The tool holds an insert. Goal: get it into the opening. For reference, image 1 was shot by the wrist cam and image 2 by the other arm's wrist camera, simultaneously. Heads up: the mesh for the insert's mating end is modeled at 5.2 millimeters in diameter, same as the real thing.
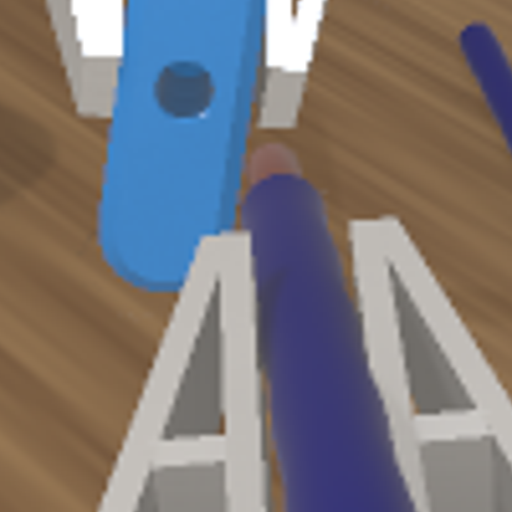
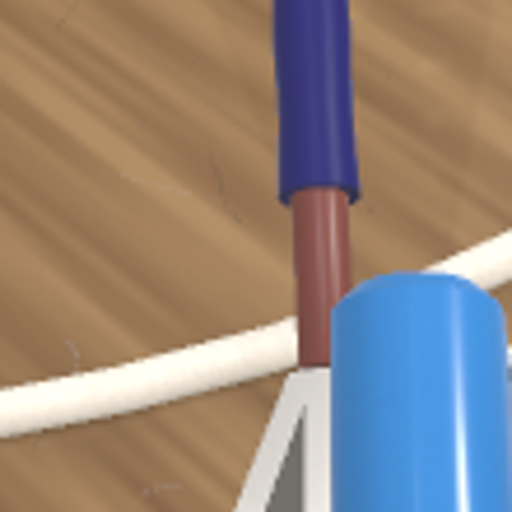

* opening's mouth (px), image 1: x=184, y=91
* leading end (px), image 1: x=272, y=168
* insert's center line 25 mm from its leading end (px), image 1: x=289, y=245
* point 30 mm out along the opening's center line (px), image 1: x=175, y=188
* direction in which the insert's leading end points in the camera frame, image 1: [-0.05, -0.17, 0.98]
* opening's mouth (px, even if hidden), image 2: x=429, y=348
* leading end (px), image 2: x=327, y=369
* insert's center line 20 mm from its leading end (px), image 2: x=317, y=157
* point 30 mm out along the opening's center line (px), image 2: x=418, y=32
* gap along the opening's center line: 1 mm
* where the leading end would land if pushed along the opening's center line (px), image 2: x=327, y=376
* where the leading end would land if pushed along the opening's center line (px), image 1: x=272, y=166

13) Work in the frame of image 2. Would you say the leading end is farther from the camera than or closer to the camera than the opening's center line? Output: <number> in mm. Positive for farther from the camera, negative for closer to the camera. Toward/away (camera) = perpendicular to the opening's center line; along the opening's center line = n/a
7

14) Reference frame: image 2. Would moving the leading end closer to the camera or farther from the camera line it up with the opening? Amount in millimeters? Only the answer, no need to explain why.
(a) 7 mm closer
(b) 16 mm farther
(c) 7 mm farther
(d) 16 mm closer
a

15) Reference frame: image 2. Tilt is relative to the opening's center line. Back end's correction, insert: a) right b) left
a

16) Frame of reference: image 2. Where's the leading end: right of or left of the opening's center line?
left

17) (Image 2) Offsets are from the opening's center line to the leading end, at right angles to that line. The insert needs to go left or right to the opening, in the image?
Right

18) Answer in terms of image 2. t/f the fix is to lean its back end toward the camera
false

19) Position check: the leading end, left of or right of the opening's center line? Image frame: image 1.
right

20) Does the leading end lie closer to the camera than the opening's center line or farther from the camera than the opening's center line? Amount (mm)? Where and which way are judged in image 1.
8 mm farther
